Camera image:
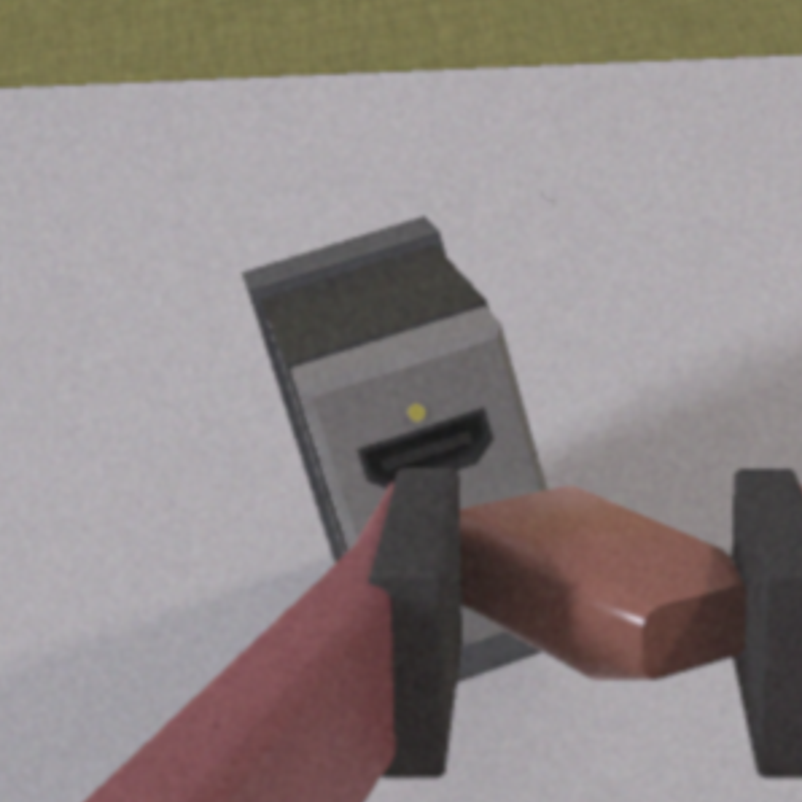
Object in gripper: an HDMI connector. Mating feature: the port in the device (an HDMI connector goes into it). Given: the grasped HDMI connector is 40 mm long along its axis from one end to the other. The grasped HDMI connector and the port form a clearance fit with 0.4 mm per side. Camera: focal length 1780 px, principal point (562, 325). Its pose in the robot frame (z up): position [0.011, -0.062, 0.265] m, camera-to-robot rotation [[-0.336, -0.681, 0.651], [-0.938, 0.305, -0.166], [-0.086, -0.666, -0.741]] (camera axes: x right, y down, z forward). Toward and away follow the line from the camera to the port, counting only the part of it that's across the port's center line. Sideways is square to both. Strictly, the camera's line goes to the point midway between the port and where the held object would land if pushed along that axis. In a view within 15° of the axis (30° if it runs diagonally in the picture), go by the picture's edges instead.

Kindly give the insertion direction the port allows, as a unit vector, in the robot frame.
[0.85, 0.00, -0.52]

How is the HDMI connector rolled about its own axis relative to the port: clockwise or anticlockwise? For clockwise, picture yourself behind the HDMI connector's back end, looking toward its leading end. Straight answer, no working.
clockwise

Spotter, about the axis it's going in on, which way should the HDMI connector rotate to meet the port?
Counterclockwise

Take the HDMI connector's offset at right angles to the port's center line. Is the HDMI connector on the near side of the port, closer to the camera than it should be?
No

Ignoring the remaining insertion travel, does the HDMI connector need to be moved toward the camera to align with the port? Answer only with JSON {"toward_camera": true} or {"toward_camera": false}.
{"toward_camera": true}

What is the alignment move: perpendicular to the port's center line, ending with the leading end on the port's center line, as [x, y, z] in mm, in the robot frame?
[0.4, 0.5, 0.6]

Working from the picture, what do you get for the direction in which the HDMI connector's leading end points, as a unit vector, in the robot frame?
[0.83, 0.34, -0.44]

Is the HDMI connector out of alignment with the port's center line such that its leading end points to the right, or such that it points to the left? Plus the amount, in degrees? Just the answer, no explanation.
left, 19°

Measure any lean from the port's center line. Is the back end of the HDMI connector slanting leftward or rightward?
It slants rightward.
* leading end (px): (470, 519)
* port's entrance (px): (428, 453)
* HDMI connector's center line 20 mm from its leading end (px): (574, 571)
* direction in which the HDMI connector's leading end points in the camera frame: [-0.56, -0.17, 0.81]
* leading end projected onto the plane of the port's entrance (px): (434, 456)
